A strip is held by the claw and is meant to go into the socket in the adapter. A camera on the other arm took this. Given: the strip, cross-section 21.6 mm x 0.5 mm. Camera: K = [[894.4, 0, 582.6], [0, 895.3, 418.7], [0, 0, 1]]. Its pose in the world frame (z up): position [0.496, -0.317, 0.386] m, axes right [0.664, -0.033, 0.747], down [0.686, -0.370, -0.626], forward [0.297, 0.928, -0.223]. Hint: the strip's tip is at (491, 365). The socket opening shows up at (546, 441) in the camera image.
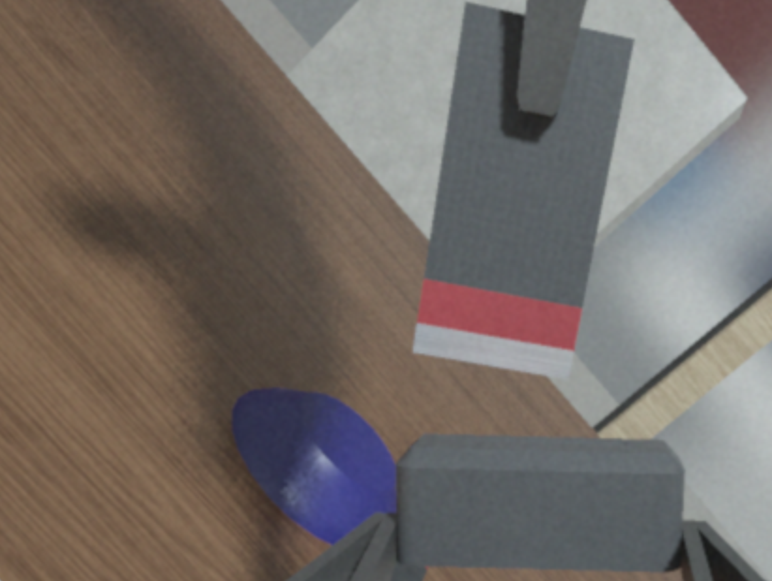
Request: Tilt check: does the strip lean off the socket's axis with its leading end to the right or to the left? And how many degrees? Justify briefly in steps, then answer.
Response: Leading end at (491, 365)
30 mm back along its center line: (530, 141)
If it were straight, that would be at (493, 138)
The difference has a component of 37.1 px to the right
At about 7.7 px/mm, that's 37.1 / 7.7 = 4.8 mm
Its back end leans asin(4.8 / 30) = 9° that way, so its leading end points to the left
So: 9° left
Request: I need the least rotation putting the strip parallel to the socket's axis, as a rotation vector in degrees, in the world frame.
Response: [-4, -9, -2]
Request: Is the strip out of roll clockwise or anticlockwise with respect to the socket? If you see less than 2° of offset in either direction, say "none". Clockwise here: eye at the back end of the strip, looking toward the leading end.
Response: anticlockwise
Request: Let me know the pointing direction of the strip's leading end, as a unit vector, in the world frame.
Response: [0.60, -0.12, -0.79]
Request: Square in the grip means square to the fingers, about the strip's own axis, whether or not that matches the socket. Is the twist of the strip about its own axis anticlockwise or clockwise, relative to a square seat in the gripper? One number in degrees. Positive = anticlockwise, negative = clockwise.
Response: 0
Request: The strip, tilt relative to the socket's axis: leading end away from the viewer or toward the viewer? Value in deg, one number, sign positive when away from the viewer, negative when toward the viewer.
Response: 4
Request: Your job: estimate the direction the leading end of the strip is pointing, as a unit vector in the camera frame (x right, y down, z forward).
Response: [-0.19, 0.95, 0.24]
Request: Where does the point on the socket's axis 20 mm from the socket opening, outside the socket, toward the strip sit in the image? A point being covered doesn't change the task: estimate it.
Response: (549, 299)
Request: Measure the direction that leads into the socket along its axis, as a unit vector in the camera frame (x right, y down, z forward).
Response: [-0.03, 0.98, 0.19]
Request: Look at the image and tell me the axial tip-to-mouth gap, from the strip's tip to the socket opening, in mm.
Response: 10.8
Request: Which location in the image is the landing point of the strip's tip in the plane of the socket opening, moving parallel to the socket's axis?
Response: (490, 442)
